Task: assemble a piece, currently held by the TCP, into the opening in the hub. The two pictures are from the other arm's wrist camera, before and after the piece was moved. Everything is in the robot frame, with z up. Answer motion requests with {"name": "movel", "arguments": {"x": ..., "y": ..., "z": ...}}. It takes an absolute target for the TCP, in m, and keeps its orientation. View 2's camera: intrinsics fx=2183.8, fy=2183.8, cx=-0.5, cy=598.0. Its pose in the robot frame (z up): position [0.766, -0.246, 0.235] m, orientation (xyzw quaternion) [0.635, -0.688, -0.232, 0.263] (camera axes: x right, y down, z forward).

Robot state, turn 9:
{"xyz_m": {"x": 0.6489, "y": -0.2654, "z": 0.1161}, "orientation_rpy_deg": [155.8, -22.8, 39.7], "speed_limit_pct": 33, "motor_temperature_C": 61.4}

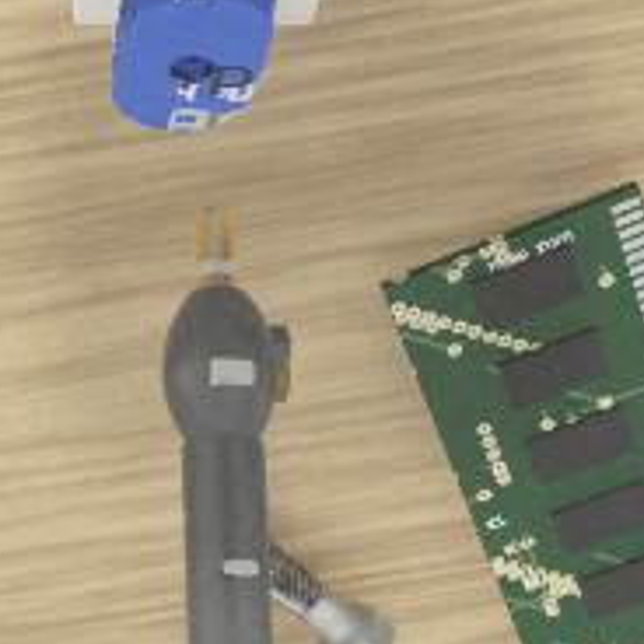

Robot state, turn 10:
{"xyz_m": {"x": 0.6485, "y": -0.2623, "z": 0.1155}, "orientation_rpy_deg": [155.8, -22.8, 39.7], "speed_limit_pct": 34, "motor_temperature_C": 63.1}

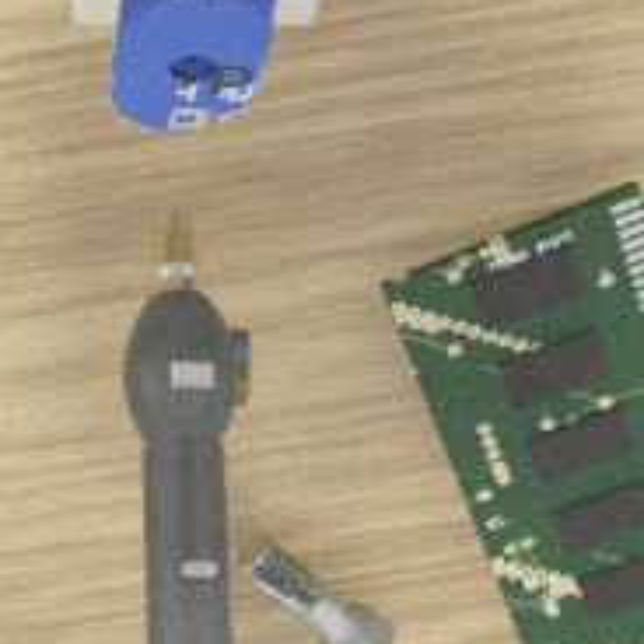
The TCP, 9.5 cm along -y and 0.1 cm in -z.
{"name": "movel", "arguments": {"x": 0.6485, "y": -0.3573, "z": 0.1145}}
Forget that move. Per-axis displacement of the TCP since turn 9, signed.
{"x": -0.0004, "y": 0.0031, "z": -0.0006}
